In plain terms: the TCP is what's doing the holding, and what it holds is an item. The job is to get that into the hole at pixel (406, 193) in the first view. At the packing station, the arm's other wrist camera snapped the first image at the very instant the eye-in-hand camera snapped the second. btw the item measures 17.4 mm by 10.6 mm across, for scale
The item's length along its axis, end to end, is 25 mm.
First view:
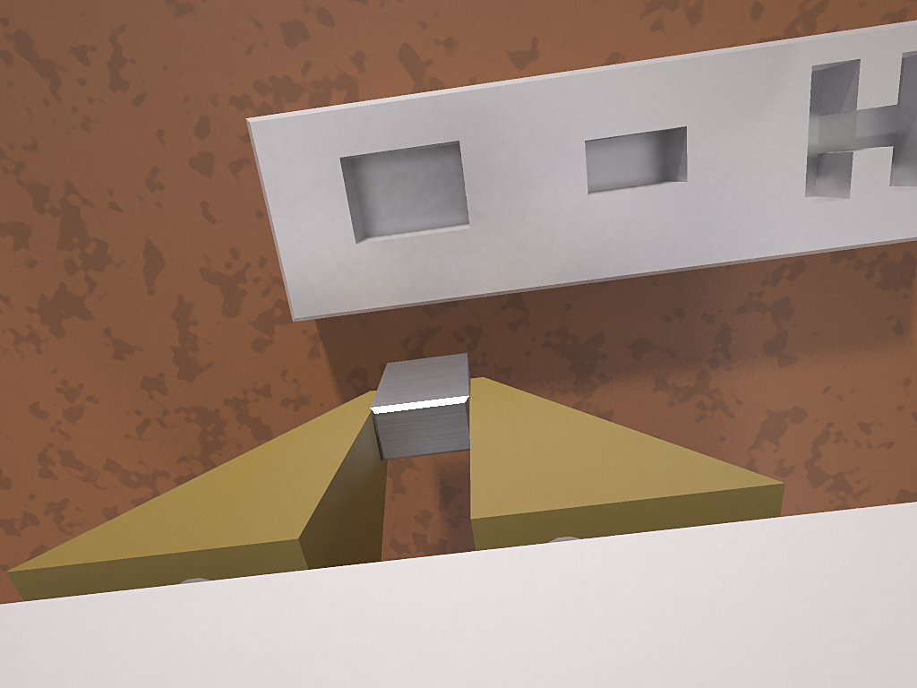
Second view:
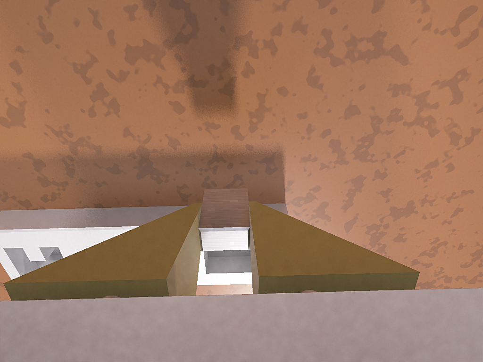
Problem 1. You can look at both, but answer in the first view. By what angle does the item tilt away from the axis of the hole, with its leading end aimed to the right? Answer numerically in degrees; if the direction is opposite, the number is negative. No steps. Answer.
0.0
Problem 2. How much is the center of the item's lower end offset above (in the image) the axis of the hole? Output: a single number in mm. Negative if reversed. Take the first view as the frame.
-39.2
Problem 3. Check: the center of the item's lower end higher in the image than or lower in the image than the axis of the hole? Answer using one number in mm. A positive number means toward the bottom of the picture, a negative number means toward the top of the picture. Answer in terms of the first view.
39.2
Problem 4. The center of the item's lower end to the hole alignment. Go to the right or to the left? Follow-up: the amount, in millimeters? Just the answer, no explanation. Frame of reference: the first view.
left, 4.4 mm
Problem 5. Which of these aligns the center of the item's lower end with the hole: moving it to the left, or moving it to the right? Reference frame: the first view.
left
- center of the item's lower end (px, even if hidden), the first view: (430, 379)
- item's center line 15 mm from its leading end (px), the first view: (427, 407)
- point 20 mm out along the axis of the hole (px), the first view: (395, 197)
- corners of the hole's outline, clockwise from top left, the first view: (339, 157), (459, 140), (470, 228), (355, 244)
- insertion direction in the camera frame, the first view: [0.00, -0.30, 0.95]
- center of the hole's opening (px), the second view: (228, 261)
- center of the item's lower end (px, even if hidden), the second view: (226, 198)
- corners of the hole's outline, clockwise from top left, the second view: (203, 249), (253, 248), (253, 272), (206, 273)
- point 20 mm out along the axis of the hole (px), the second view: (228, 296)
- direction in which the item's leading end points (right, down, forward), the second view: [-0.02, -0.53, 0.85]
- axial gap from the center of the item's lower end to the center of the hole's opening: 1.8 mm
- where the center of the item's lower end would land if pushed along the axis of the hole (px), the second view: (226, 195)
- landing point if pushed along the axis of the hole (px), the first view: (431, 376)
